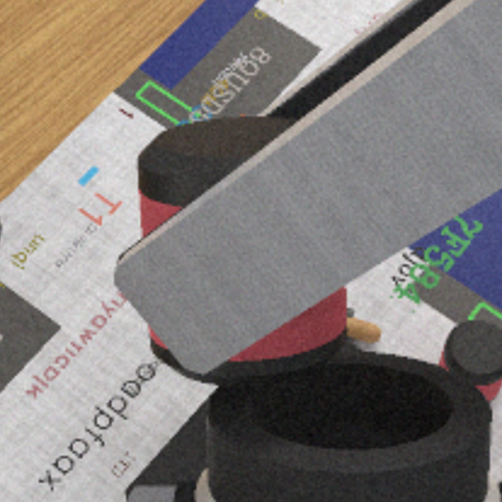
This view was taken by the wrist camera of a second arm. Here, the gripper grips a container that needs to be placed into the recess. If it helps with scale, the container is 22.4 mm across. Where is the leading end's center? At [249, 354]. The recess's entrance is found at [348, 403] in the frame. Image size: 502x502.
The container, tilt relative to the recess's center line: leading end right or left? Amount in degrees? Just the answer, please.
Right, 2°
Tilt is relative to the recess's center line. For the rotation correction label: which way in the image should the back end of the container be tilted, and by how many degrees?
Right, 2°
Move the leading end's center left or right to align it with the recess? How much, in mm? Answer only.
Right, 11 mm
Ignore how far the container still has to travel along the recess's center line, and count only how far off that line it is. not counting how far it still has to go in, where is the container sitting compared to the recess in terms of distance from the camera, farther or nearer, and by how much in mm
farther, 2 mm
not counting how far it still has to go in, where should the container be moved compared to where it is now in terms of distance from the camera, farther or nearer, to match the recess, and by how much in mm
nearer, 2 mm
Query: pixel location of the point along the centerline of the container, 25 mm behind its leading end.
[239, 142]
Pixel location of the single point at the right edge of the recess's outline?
[452, 403]
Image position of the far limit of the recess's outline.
[345, 363]
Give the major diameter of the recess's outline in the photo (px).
207 px
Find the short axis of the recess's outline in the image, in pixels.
86 px
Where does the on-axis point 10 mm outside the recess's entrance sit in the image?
[350, 322]
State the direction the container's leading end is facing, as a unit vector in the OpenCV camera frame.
[0.03, 0.95, 0.32]
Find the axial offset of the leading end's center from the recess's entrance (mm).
5 mm
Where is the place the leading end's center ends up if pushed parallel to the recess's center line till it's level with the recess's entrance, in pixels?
[249, 395]
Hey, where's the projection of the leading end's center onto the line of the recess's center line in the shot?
[349, 362]
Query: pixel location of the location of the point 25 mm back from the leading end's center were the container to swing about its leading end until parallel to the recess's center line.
[247, 142]
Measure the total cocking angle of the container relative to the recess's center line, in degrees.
2°
